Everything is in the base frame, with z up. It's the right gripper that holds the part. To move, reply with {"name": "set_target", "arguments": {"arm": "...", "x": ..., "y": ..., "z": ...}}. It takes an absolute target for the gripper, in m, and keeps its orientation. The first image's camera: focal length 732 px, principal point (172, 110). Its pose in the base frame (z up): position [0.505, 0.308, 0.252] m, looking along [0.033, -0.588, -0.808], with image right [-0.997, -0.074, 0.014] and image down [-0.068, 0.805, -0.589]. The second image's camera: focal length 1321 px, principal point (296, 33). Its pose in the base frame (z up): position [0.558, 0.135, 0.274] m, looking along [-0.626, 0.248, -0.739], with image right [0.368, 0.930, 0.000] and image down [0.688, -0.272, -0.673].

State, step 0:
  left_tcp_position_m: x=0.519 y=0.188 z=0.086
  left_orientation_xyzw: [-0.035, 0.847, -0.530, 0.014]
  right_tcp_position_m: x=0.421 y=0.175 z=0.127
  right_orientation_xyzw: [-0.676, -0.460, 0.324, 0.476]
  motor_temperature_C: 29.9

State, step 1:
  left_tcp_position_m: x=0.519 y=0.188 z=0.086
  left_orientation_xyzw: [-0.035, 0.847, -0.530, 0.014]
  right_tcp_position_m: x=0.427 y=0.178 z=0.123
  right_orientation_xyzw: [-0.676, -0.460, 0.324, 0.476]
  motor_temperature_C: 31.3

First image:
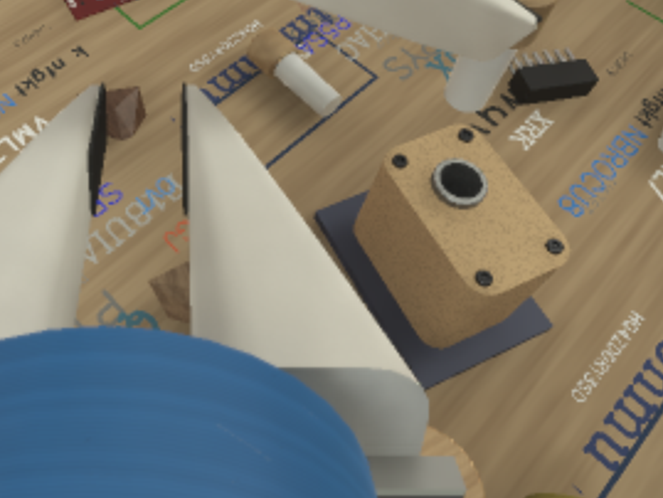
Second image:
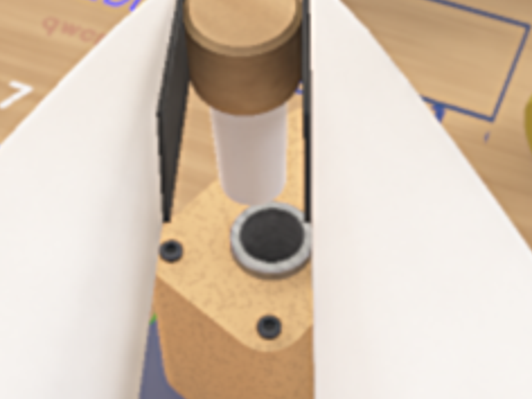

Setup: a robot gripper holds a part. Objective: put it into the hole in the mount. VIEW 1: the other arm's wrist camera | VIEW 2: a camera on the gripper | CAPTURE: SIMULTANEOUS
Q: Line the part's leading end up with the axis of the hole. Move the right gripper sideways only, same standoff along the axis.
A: {"name": "set_target", "arguments": {"arm": "right", "x": 0.418, "y": 0.184, "z": 0.123}}
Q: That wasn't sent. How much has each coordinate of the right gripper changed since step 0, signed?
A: x=0.006 y=0.003 z=-0.004
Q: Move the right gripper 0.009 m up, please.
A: {"name": "set_target", "arguments": {"arm": "right", "x": 0.427, "y": 0.178, "z": 0.132}}
